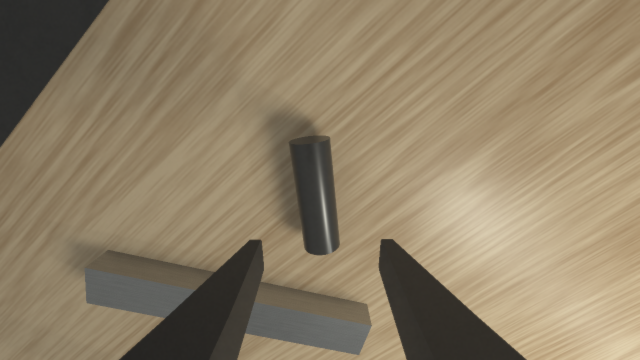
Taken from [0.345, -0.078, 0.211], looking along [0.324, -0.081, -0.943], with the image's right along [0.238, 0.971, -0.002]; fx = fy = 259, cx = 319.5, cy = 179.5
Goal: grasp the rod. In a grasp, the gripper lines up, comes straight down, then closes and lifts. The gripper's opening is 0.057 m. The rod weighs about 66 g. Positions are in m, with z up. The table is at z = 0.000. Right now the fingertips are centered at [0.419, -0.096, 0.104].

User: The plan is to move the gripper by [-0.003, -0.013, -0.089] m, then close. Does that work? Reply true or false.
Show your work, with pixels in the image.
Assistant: Open fingertips: [269, 187] and [339, 187]
Their height above the table: 0.015 m
Way in: clear.
The fingers overlap it by 0.016 m from their tips.
Width at the pads: 0.032 m
Once gripped, the pads press on it about 5° from head-on.
Weight: about 66 g
Center of mass: [316, 195], 0.007 m horizontally from the middle of where it's gripped
The pads can hold that.
Answer: true
